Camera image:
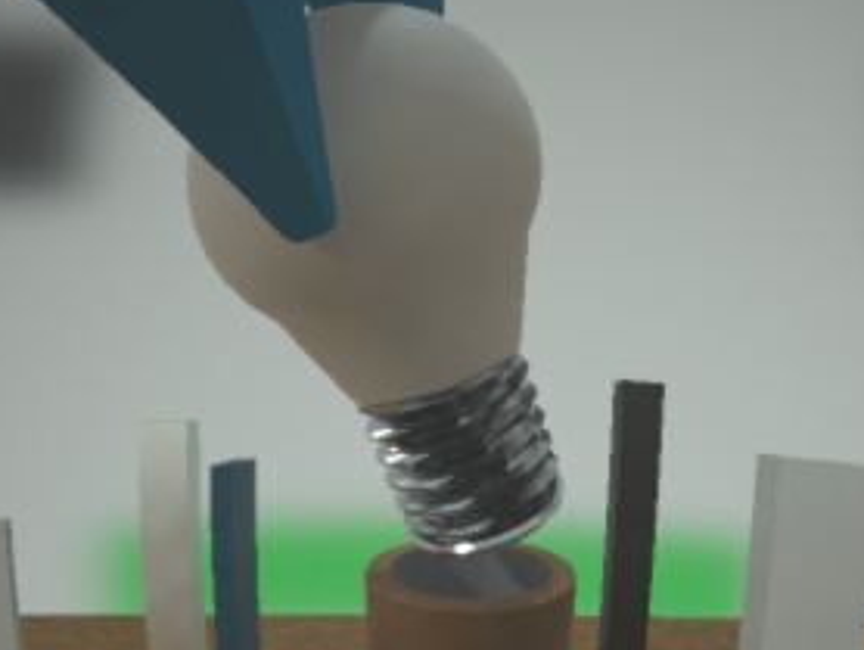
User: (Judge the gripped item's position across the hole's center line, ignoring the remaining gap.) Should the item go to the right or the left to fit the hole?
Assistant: It should go to the left.
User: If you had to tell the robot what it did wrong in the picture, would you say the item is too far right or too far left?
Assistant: I'd say it's too far right.
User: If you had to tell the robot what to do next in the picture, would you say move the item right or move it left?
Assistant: I'd say move it left.
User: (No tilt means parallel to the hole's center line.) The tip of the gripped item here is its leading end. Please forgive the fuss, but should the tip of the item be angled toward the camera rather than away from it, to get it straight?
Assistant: Yes
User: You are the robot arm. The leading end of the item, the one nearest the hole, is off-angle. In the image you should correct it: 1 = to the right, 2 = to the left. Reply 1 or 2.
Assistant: 2
